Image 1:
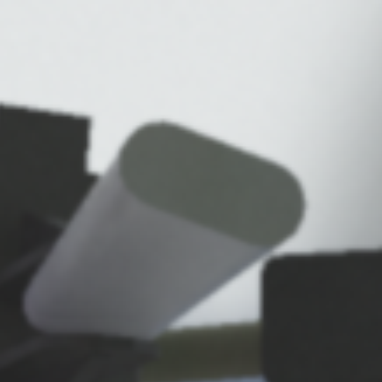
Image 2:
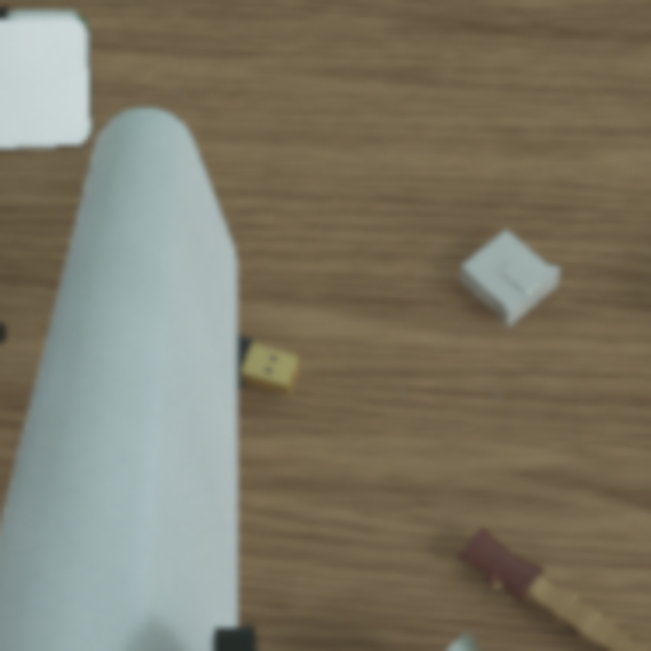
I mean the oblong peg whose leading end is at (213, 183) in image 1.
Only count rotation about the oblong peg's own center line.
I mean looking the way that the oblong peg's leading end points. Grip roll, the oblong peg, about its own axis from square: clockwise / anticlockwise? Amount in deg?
anticlockwise, 15.5 degrees
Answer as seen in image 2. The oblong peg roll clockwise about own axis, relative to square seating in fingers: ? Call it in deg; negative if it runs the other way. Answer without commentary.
-15.5
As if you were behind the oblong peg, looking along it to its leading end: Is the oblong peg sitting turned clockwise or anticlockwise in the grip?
anticlockwise
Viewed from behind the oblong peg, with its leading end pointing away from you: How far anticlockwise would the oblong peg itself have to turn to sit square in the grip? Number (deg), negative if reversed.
-15.5
